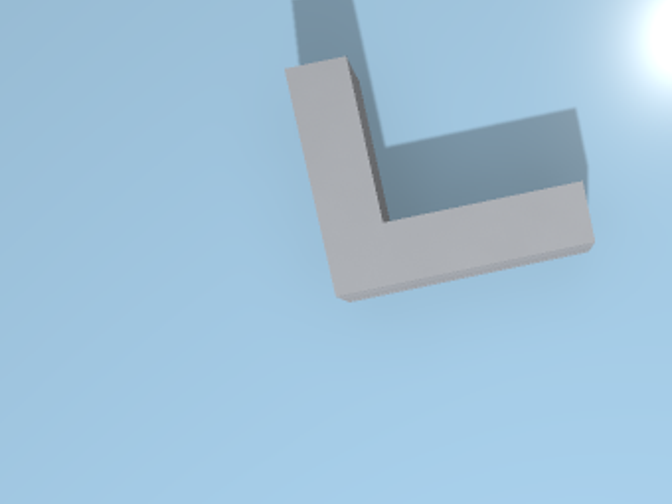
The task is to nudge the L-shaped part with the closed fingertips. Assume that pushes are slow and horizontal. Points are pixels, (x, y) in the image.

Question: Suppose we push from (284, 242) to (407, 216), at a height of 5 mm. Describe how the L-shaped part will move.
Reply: It slides along with almost no turn.
